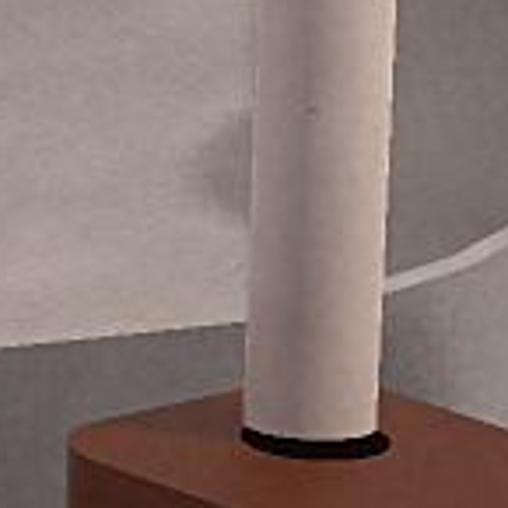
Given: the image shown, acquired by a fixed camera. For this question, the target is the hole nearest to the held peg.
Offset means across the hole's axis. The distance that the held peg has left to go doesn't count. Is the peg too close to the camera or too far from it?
Too far
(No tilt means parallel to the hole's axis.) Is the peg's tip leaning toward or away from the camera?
It's leaning toward the camera.
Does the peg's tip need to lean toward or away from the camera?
It needs to lean away from the camera.
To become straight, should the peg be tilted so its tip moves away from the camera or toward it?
It should be tilted so its tip moves away from the camera.
